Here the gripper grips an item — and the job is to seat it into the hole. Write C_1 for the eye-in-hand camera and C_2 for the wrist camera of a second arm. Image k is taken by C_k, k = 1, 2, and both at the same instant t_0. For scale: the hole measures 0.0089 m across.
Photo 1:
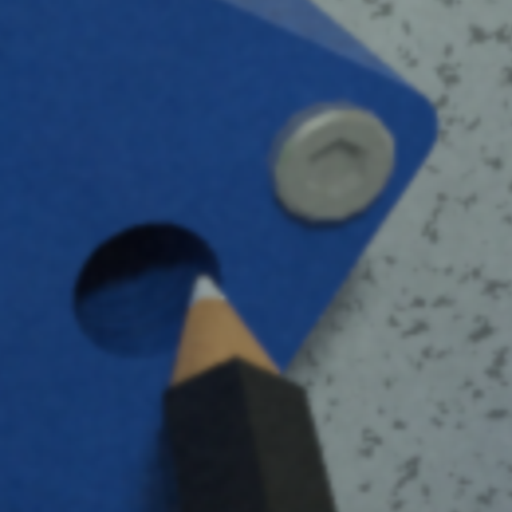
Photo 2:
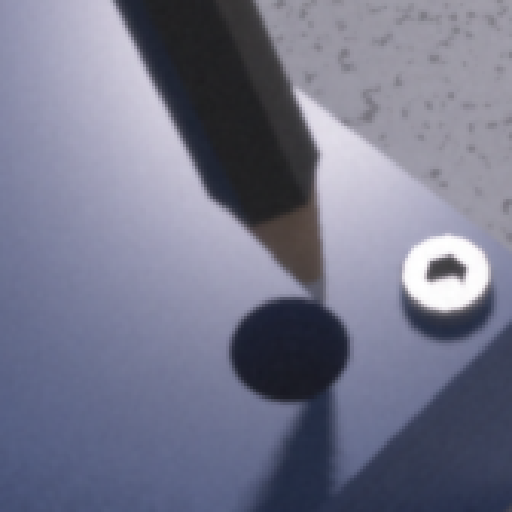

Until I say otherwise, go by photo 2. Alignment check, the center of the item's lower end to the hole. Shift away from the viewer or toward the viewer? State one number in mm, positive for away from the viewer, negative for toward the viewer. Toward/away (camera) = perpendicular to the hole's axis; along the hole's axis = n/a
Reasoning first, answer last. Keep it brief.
Photo 2: leading end at (321, 298), hole at (289, 349)
Photo 1: leading end at (203, 283), hole at (147, 291)
Let g be the gap along the axis, d the offset away from photo 2's camera, and s the offset to the right in photo 2
s ≈ 2.6 mm
In photo 2 it looks 3.4 mm out along the axis: 0.51 g + 0.86 d - 0.01 s = 3.4
In photo 1 it looks 1.4 mm out along the axis: 0.47 g - 0.86 d + 0.22 s = 1.4
Solving: g = 4.3 mm, d = 1.4 mm
Final answer: -1.4
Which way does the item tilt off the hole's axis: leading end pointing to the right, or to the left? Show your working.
Leading end at (321, 298)
30 mm back along its center line: (215, 67)
If it were straight, that would be at (305, 58)
The difference has a component of 90.5 px to the left
At about 15.47 px/mm, that's 90.5 / 15.47 = 5.9 mm
Its tail end leans asin(5.9 / 30) = 11° that way, so its leading end points to the right
Final answer: right
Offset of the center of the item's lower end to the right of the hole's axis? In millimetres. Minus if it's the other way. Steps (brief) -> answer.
Leading end at (321, 298), hole at (289, 349)
Gap along the axis ≈ 4.3 mm
Pushed straight in, it lands at (323, 329)
Its miss has a component of 35.2 px to the right
Scale that way ≈ 13.7 px/mm
Offset = 35.2 / 13.7 = 2.6 mm
Final answer: 2.6
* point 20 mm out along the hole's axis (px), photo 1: (247, 438)
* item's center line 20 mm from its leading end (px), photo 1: (237, 456)
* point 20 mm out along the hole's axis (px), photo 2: (277, 200)
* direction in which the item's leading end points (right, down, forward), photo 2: [0.16, 0.57, 0.81]
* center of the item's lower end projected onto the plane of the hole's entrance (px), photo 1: (182, 255)
